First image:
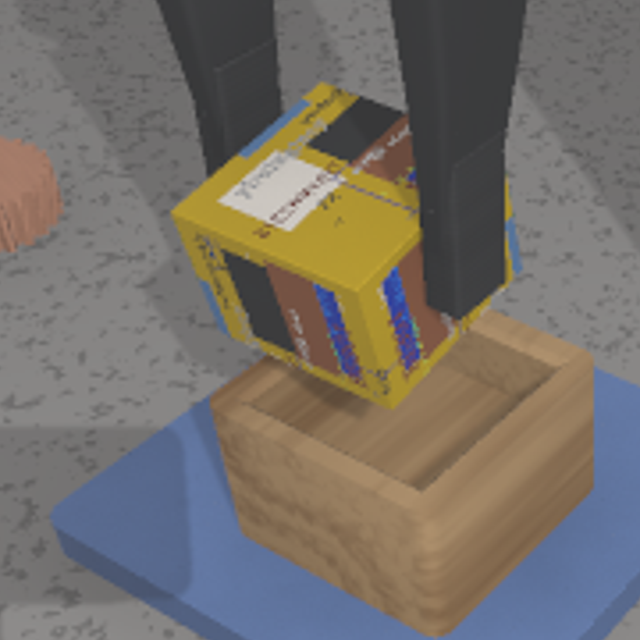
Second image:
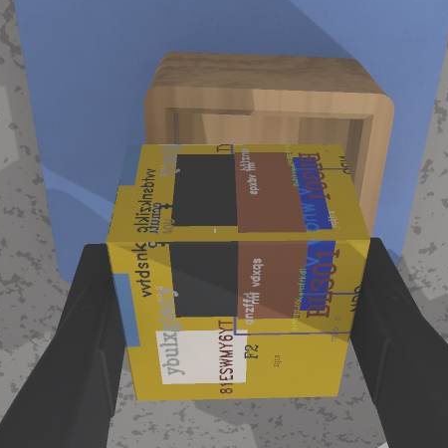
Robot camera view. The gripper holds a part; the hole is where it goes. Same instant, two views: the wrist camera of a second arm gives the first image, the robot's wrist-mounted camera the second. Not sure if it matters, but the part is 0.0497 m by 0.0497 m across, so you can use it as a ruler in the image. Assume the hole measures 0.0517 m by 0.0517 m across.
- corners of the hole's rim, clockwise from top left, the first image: (246, 397), (393, 289), (558, 361), (420, 483)
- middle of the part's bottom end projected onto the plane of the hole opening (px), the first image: (381, 361)
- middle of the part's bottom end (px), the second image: (234, 228)
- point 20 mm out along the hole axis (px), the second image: (268, 239)
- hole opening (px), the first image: (405, 379)
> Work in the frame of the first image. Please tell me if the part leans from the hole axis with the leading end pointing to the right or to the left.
right
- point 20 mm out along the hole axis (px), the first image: (397, 311)
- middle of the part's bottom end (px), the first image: (373, 301)
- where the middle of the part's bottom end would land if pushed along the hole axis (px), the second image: (233, 199)
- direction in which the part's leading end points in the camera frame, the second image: [-0.05, -0.68, 0.73]
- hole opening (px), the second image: (264, 206)
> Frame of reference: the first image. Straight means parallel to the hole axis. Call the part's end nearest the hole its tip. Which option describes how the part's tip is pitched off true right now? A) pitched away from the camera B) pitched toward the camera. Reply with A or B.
A
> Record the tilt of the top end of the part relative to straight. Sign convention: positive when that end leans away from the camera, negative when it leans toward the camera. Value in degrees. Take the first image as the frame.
-7.4°
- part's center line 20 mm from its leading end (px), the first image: (354, 237)
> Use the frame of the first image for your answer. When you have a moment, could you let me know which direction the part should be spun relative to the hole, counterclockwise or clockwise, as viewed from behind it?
Clockwise
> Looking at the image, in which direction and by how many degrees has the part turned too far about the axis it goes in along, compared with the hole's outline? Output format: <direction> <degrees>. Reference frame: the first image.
counterclockwise 1.5
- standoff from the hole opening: 17.7 mm
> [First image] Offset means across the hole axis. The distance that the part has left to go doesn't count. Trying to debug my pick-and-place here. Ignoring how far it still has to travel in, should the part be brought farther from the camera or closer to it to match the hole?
Closer
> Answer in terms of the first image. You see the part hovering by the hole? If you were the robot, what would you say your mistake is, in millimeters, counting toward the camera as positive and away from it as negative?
-7.8 mm
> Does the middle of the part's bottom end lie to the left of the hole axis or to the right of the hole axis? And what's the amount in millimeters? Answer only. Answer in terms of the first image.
5.1 mm left
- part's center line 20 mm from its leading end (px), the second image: (236, 279)
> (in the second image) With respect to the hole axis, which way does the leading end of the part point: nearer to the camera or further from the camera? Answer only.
nearer
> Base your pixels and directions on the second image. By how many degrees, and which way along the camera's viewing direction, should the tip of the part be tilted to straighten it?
9.6° away from the camera
